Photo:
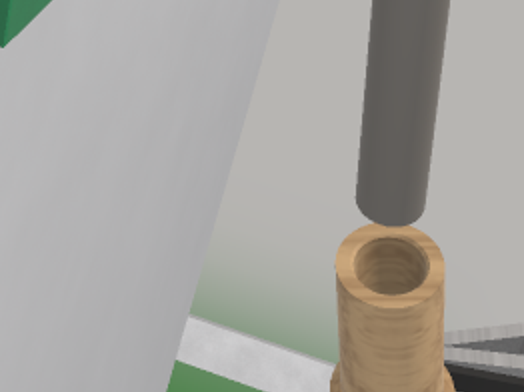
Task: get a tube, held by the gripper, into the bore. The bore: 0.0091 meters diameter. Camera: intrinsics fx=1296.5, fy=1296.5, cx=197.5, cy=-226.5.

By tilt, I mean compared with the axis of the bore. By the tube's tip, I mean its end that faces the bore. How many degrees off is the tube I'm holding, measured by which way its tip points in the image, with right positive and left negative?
-4.9°
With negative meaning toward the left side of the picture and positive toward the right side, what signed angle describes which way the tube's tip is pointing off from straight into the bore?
-4.9°
